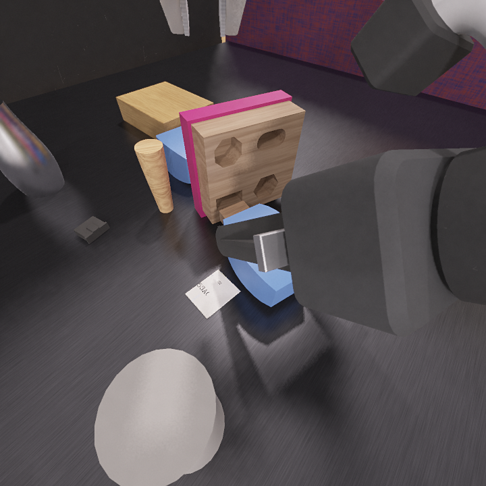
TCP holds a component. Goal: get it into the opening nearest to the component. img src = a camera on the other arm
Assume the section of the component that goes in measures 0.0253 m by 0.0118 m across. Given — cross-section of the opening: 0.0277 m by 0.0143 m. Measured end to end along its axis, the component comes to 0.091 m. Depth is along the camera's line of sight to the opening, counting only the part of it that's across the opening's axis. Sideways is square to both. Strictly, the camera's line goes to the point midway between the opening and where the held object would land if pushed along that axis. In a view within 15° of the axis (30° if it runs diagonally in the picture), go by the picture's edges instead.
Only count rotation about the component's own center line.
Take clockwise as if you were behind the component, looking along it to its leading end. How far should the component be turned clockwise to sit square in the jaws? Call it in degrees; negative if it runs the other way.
16
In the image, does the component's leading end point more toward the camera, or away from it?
away
